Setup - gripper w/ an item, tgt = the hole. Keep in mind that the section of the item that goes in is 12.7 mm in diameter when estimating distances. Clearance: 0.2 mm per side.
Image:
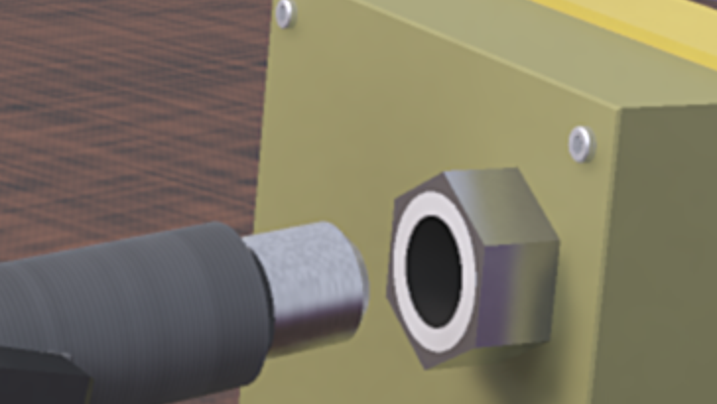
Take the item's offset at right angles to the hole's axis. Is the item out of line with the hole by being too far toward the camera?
Yes
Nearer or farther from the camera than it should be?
nearer
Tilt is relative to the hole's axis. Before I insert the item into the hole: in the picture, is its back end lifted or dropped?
Dropped
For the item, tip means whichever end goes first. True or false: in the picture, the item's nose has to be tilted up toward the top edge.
False
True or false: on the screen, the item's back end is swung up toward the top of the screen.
False
